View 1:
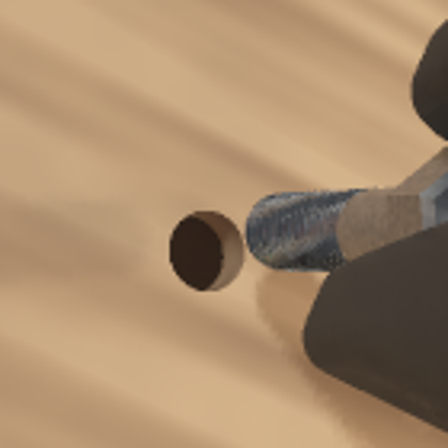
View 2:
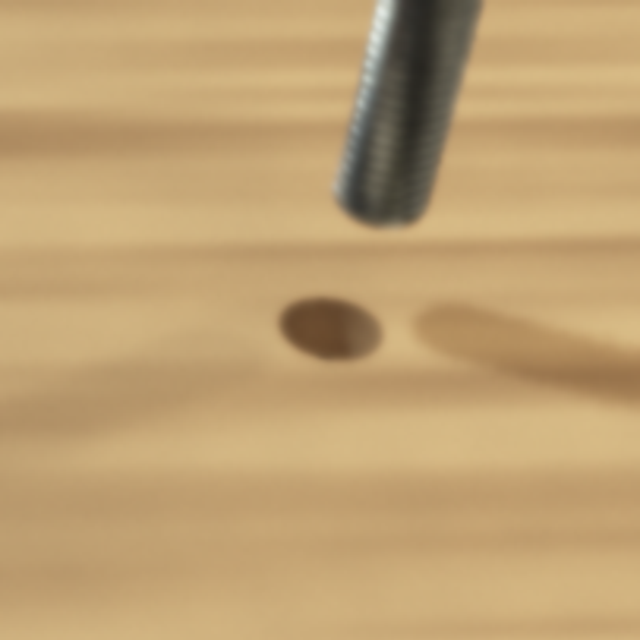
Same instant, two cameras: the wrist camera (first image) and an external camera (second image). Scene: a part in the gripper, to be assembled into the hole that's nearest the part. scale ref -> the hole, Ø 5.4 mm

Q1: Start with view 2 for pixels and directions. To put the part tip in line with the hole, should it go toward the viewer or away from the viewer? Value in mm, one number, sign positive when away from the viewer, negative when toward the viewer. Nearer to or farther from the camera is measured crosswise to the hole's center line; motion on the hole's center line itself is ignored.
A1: -2

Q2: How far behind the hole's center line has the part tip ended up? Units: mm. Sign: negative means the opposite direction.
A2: 2

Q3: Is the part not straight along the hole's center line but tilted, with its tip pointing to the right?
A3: no

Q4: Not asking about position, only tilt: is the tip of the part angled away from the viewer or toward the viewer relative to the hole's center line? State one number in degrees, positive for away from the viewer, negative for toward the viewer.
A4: 5

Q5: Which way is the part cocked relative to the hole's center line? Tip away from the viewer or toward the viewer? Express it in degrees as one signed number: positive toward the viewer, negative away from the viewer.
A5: -5

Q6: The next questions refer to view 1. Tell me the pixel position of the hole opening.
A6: (207, 251)

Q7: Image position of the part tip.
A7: (279, 231)

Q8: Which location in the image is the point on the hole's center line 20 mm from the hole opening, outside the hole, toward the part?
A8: (338, 224)

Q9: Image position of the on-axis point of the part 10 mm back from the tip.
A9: (342, 231)

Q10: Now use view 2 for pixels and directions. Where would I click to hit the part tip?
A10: (380, 200)

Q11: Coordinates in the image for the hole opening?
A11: (331, 329)

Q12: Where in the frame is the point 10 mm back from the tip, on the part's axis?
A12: (420, 43)

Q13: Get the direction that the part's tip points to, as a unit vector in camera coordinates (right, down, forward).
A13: [-0.06, 0.66, 0.75]

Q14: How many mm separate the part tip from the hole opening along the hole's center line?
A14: 7 mm

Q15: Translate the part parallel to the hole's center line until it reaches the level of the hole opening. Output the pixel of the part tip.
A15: (356, 309)

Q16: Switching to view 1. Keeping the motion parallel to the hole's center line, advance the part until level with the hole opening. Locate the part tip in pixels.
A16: (237, 240)

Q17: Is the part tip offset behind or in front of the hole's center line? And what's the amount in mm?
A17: 2 mm behind
